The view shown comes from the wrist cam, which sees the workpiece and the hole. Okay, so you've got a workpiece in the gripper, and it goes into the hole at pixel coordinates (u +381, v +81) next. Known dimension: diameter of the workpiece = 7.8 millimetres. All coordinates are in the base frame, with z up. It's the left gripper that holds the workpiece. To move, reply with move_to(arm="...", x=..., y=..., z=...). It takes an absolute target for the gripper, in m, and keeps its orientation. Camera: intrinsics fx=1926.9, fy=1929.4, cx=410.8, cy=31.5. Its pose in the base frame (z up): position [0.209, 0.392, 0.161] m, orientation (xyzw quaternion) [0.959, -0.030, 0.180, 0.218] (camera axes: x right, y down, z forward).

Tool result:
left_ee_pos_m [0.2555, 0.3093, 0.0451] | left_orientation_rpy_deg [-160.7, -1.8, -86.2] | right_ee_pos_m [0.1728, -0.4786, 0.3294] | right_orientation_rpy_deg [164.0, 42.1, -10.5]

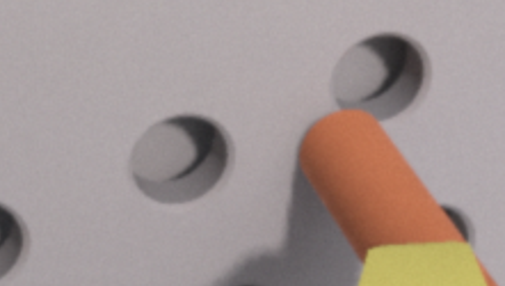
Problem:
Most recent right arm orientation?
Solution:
[164.0, 42.1, -10.5]

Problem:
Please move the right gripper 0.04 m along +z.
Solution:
move_to(arm="right", x=0.1728, y=-0.4786, z=0.3694)

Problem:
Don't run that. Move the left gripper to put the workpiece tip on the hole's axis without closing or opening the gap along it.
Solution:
move_to(arm="left", x=0.2592, y=0.3149, z=0.0451)
